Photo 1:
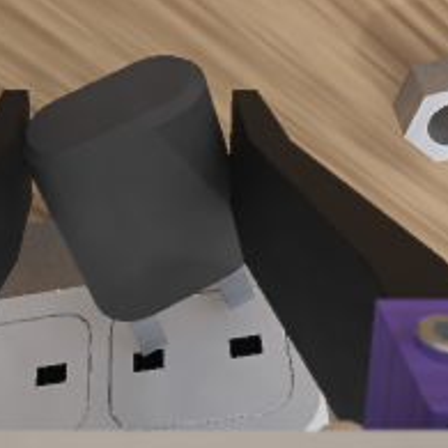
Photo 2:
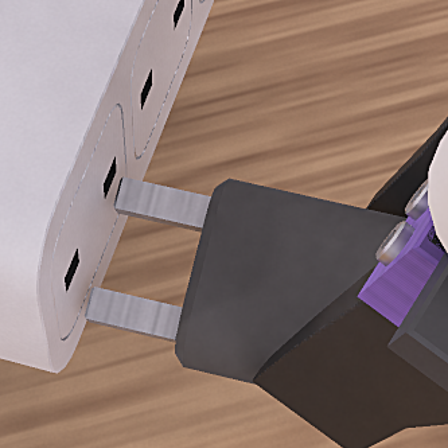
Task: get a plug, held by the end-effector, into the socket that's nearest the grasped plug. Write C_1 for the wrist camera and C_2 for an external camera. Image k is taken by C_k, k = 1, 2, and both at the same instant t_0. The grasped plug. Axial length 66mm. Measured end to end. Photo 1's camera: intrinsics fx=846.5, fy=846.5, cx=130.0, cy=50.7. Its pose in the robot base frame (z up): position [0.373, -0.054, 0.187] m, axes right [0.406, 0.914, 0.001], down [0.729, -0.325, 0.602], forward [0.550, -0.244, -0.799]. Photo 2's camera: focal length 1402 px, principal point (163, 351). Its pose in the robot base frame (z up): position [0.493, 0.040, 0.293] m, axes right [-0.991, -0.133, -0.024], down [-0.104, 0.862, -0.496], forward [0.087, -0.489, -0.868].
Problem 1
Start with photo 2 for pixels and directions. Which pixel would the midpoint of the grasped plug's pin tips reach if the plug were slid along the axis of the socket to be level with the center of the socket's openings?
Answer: (92, 246)

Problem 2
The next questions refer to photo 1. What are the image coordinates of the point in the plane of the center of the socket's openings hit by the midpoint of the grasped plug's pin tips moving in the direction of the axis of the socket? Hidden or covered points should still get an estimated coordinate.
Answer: (198, 327)

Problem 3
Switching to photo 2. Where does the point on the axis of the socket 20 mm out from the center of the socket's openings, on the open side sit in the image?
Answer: (193, 248)

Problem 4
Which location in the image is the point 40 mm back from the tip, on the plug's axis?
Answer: (307, 296)

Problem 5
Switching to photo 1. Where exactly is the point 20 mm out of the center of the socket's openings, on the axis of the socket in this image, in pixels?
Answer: (177, 299)

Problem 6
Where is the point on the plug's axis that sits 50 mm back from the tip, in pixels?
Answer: (133, 164)

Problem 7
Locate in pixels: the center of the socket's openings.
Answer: (196, 353)

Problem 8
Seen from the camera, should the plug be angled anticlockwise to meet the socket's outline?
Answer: No

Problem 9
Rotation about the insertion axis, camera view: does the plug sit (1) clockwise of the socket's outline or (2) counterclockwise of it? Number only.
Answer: 2

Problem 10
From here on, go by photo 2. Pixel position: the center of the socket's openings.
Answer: (91, 223)

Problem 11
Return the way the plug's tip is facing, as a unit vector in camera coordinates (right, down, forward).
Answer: [-0.97, -0.23, 0.11]

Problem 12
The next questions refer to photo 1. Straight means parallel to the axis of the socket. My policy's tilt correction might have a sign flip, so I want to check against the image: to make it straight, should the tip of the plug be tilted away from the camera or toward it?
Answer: The tip should be tilted away from the camera.

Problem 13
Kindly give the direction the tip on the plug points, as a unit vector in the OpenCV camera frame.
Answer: [0.29, 0.79, 0.54]

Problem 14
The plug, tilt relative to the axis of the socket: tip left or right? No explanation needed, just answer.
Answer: right

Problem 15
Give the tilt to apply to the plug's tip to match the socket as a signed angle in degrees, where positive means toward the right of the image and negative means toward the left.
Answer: -2°

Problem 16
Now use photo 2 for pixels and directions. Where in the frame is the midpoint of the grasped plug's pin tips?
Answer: (103, 248)

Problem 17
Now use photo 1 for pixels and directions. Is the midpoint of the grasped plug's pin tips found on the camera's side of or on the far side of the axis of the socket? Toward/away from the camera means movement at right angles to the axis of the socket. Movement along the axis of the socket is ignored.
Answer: far side

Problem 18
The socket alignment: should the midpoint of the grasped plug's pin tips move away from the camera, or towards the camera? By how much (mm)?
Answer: towards, 6 mm

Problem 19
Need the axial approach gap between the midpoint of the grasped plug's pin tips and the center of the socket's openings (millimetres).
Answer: 2 mm

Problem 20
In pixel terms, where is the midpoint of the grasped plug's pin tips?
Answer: (196, 321)

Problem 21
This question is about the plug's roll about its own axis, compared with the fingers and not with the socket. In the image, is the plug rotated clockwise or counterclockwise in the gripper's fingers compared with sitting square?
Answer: counterclockwise

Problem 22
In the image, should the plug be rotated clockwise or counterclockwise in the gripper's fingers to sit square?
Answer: clockwise

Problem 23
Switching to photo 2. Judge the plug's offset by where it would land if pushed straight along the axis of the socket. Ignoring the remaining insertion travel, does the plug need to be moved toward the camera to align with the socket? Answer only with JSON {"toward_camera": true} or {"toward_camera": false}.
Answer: {"toward_camera": true}
